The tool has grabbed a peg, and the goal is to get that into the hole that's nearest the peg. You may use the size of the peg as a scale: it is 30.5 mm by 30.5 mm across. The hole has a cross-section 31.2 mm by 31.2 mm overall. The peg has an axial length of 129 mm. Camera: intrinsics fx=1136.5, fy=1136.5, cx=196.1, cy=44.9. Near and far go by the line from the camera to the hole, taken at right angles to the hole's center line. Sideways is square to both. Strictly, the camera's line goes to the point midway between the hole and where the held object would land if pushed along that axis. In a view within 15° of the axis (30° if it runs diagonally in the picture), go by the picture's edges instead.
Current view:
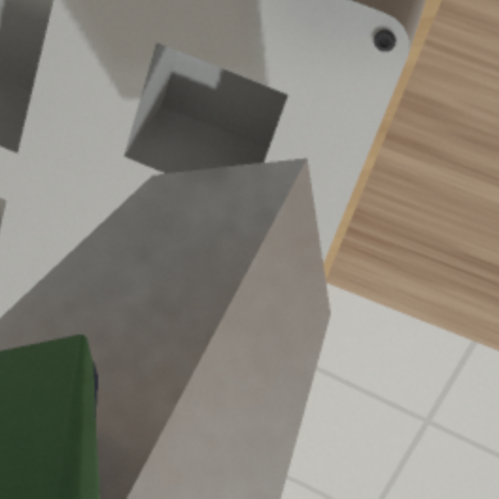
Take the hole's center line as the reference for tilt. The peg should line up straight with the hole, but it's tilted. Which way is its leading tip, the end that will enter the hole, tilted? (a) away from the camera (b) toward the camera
a

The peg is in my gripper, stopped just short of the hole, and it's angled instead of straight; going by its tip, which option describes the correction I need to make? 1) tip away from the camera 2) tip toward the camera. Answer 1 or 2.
2

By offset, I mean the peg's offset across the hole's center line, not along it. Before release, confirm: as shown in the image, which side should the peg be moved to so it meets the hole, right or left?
Left

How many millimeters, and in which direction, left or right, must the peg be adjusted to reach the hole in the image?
19 mm, left

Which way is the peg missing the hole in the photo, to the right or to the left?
It's missing it to the right.

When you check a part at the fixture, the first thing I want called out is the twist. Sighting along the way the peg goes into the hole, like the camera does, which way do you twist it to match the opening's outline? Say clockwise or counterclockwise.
clockwise

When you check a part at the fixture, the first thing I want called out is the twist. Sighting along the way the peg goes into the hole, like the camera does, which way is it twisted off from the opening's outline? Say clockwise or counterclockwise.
counterclockwise
